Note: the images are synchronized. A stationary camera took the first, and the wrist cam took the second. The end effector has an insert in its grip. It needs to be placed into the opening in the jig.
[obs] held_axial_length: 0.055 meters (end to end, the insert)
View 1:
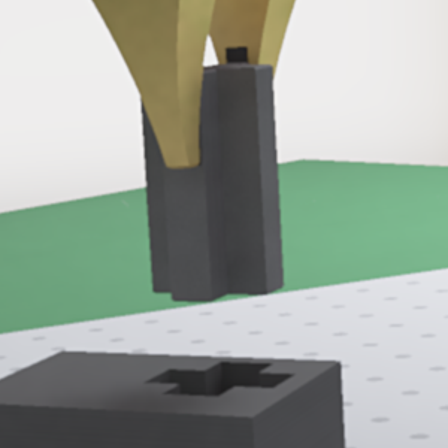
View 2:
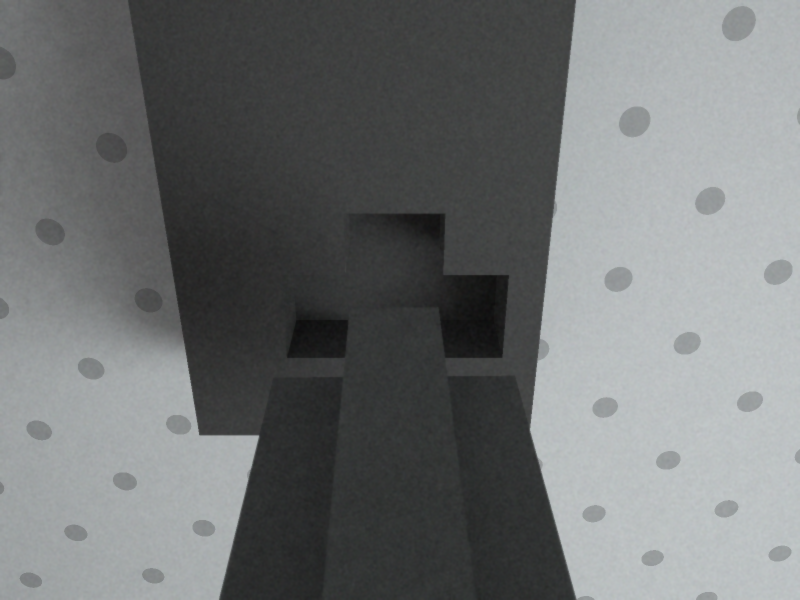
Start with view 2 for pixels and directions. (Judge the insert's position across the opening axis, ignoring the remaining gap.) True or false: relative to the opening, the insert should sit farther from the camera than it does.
False

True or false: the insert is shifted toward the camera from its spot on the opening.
False

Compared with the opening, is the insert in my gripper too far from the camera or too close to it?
It's too far from the camera.
